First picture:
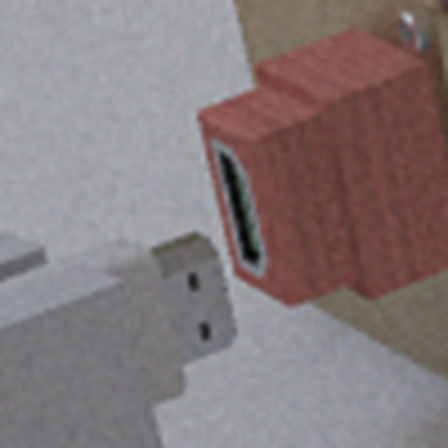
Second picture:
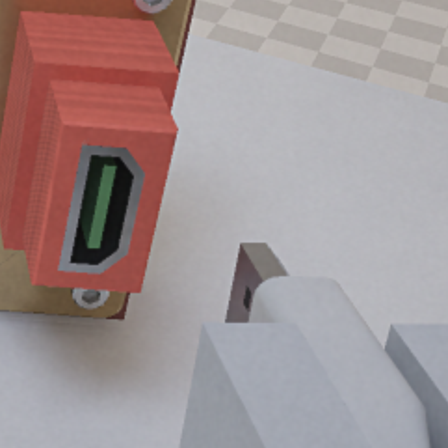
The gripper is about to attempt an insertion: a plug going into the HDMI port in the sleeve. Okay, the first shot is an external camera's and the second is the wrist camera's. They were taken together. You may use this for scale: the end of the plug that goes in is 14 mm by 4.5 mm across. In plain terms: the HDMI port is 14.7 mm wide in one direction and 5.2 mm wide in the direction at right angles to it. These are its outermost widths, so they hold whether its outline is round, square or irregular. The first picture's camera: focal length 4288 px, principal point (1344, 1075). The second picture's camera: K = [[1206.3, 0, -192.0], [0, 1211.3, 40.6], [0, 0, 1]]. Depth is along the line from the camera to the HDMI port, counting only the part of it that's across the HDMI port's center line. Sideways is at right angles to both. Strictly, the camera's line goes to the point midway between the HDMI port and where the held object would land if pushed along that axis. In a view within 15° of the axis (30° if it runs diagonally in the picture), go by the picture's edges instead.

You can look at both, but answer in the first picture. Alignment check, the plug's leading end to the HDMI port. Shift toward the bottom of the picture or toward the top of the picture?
up
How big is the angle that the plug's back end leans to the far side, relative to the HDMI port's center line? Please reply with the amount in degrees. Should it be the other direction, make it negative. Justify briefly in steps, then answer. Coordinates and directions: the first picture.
Tip at (219, 290)
10 mm back along its center line: (147, 318)
If it were straight, that would be at (145, 319)
The difference has a component of 2.1 px to the near side
At about 3.26 px/mm, that's 2.1 / 3.26 = 0.6 mm
Its back end leans asin(0.6 / 10) = 3° that way, so its tip points to the far side
Answer: -3
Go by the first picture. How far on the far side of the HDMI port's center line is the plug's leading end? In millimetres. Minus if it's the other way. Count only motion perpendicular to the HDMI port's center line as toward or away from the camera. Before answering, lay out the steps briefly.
The first picture: tip at (219, 290), HDMI port at (241, 211)
The second picture: tip at (249, 297), HDMI port at (102, 211)
Let g be the gap along the axis, d the offset away from the first picture's camera, and s the offset downward in the first picture
s ≈ 7.5 mm
In the first picture it looks 6.1 mm out along the axis: 0.92 g + 0.4 d = 6.1
In the second picture it looks 11.8 mm across the axis (right is positive): -1.0 d + 0.05 s = 11.8
Solving: g = 11.6 mm, d = -11.4 mm
Answer: -11.4
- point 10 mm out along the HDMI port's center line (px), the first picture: (169, 239)
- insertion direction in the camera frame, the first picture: [0.73, -0.44, 0.52]
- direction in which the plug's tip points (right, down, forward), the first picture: [0.69, -0.44, 0.57]
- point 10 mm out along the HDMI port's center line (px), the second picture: (119, 265)
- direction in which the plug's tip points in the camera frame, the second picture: [-0.01, -0.41, 0.91]
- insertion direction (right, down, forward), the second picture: [0.04, -0.44, 0.90]
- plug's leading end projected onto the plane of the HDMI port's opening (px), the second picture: (220, 232)
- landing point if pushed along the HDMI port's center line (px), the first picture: (304, 255)
